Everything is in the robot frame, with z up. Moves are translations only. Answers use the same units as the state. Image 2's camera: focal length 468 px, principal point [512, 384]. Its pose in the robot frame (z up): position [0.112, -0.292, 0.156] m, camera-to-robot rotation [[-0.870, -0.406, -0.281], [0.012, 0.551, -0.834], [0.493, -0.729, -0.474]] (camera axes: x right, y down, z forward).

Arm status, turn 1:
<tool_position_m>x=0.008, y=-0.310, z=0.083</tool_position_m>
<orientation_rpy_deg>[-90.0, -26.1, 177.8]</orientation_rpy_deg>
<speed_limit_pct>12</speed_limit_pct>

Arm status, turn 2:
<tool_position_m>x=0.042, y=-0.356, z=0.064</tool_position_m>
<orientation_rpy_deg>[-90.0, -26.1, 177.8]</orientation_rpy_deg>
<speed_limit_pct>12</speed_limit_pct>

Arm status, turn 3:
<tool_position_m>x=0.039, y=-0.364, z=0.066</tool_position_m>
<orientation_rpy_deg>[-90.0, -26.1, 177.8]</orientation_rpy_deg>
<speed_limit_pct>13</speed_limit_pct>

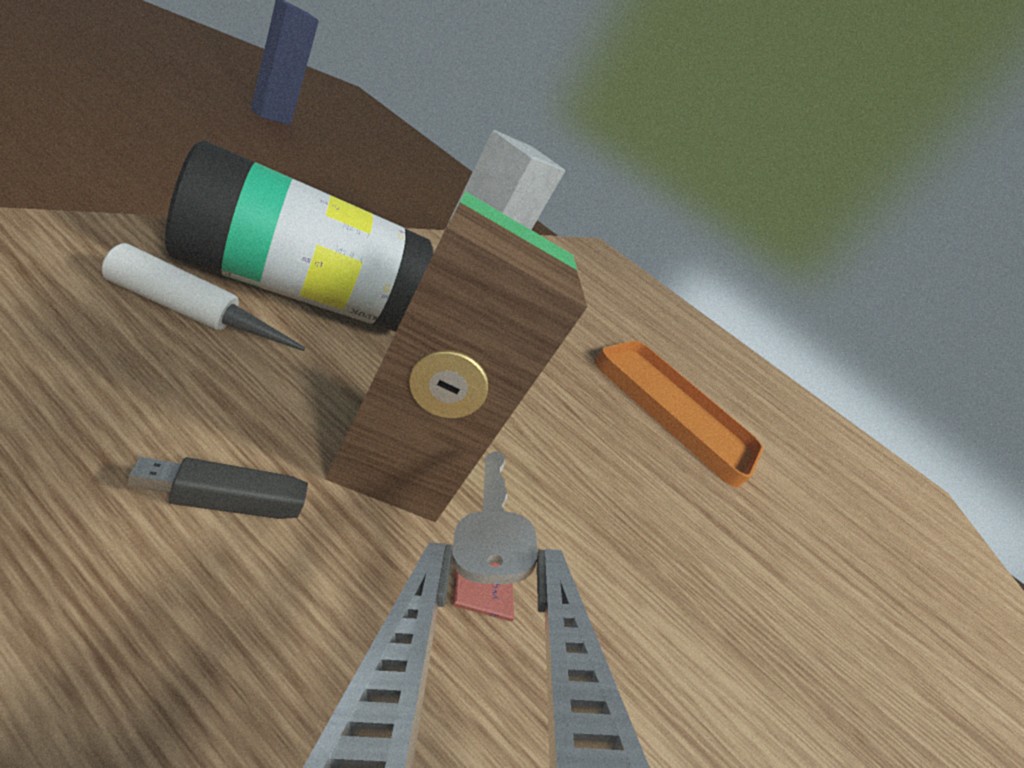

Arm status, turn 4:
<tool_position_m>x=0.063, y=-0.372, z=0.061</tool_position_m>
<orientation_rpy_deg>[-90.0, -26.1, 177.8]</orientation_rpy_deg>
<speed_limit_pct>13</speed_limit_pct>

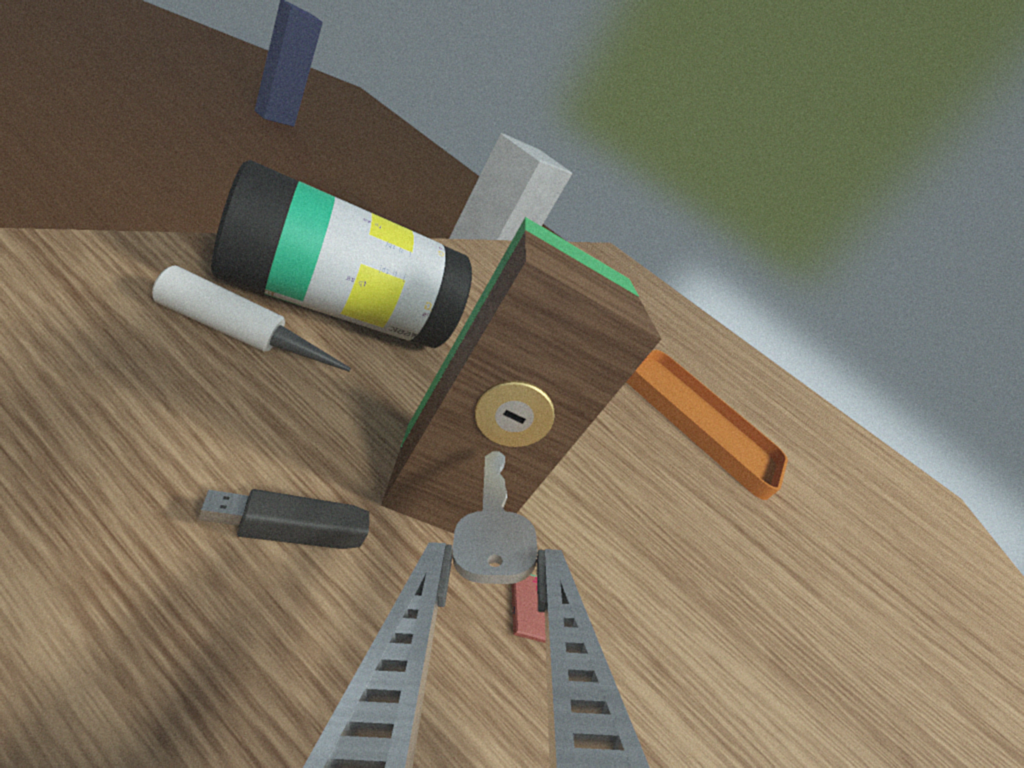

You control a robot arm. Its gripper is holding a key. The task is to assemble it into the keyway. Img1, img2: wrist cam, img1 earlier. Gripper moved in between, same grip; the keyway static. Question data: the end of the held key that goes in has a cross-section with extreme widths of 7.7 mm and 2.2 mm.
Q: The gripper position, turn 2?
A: x=0.042, y=-0.356, z=0.064
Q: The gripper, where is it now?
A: x=0.063, y=-0.372, z=0.061
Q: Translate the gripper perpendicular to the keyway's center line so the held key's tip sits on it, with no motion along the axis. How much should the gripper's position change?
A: x=0.000, y=0.000, z=0.013
